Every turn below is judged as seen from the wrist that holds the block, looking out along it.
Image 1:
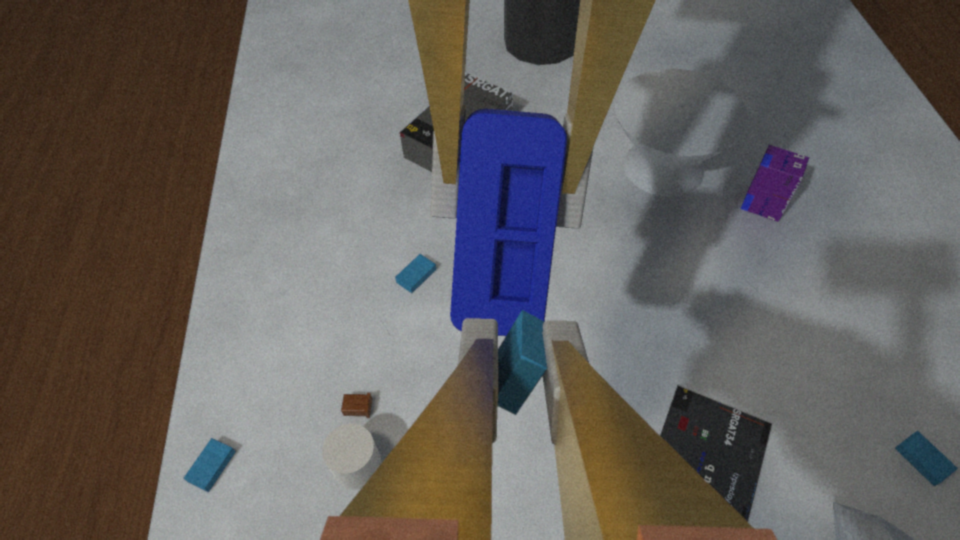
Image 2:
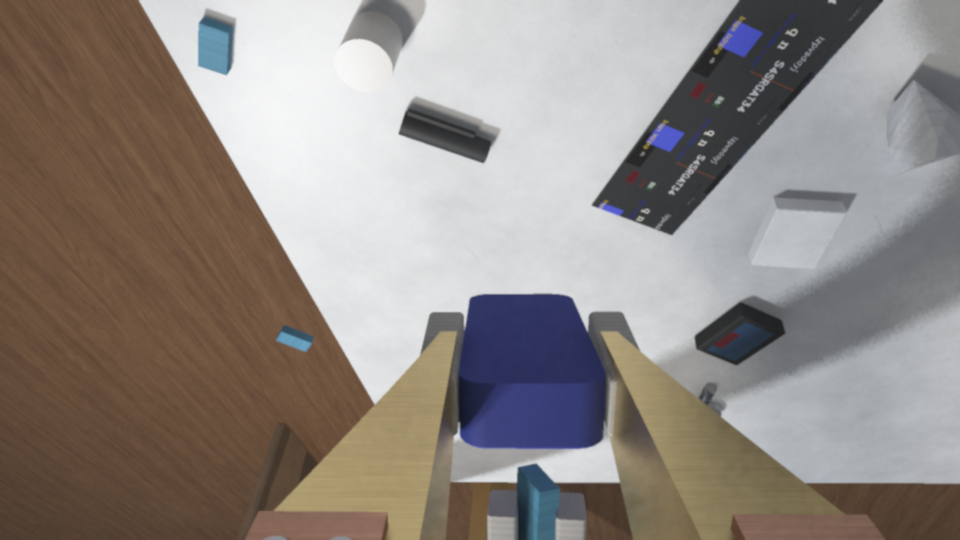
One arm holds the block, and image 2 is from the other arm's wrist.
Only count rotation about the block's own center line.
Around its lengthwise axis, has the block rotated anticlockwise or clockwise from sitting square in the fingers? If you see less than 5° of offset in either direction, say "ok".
clockwise
